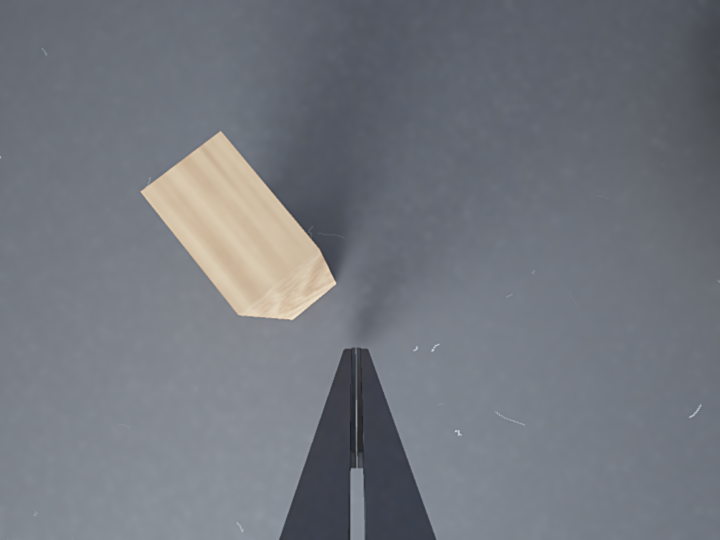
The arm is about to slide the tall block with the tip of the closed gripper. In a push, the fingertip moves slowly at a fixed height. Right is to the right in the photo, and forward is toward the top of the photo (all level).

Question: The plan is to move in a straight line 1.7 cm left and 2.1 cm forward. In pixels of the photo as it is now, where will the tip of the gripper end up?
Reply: [306, 293]

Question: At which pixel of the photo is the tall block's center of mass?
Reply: [266, 251]

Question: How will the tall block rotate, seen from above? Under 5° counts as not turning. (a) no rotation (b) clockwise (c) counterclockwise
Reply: a
